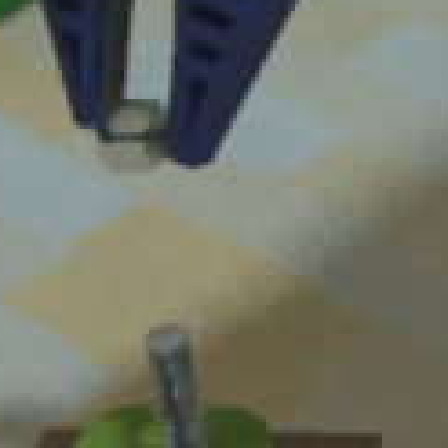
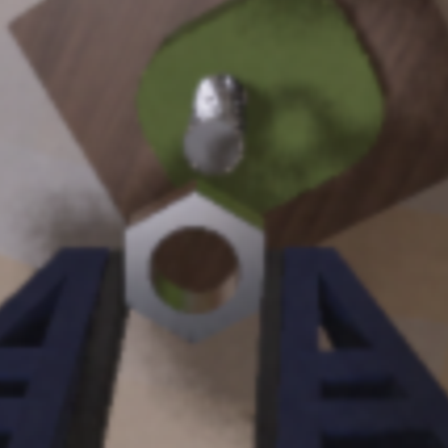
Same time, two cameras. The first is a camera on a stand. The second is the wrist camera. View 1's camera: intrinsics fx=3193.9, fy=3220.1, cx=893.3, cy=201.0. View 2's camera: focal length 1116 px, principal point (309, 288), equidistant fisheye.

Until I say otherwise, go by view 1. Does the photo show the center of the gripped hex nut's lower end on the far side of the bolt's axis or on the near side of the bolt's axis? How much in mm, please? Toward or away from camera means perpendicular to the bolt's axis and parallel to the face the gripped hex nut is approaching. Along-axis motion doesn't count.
0.1 mm to the far side
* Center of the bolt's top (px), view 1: (166, 335)
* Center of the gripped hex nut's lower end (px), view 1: (138, 151)
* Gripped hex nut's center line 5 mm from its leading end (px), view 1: (132, 128)
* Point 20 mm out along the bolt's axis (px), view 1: (152, 244)
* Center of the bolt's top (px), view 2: (213, 147)
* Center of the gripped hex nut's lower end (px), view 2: (197, 250)
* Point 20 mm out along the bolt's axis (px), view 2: (205, 192)
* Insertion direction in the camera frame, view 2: [-0.04, -0.38, 0.92]
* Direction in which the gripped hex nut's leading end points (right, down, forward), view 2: [-0.06, -0.30, 0.95]
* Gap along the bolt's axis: 39.6 mm
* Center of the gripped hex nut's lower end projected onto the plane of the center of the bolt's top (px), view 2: (214, 147)
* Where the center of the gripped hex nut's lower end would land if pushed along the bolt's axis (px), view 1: (165, 335)
